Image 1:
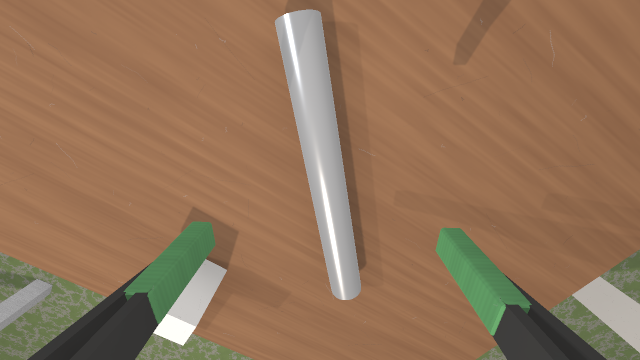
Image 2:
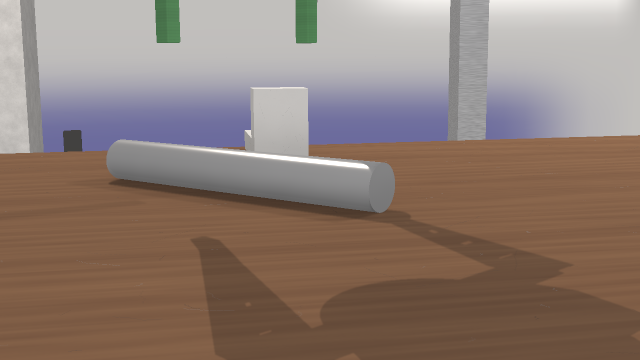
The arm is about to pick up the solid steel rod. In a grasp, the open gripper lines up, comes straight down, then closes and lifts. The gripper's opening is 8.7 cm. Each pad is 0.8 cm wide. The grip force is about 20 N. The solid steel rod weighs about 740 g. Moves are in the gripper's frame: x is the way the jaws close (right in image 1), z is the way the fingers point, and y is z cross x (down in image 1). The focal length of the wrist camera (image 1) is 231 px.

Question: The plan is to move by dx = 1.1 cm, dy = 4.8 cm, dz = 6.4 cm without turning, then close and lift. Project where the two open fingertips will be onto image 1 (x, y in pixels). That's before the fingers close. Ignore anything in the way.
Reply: (279, 237) and (400, 241)

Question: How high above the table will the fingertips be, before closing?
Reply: 2.0 cm

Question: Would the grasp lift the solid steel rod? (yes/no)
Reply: no
